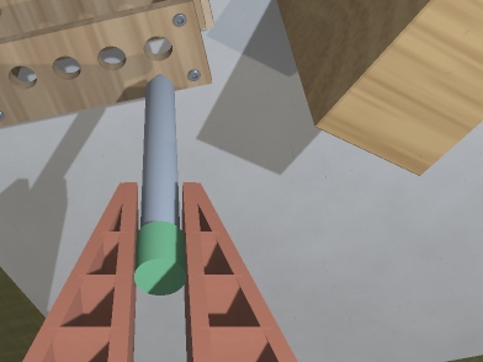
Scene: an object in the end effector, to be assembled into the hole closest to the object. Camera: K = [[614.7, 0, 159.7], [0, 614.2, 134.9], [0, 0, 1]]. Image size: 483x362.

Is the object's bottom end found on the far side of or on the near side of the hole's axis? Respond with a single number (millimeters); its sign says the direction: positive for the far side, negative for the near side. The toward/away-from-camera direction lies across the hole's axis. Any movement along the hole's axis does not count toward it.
+2.7
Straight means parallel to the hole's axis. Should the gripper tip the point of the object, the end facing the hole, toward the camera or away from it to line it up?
Toward the camera
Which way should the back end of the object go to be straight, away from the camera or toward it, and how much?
Away from the camera, 6 degrees.
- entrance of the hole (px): [158, 48]
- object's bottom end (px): [160, 77]
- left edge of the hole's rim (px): [143, 48]
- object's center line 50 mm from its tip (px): [160, 165]
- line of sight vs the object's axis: 28°
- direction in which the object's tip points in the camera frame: [0.00, -0.55, 0.83]
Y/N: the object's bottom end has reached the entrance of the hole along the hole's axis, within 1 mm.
no
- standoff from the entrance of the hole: 13.6 mm
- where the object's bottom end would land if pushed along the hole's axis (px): [160, 55]
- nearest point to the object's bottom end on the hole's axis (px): [157, 70]
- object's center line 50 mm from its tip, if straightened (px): [159, 180]
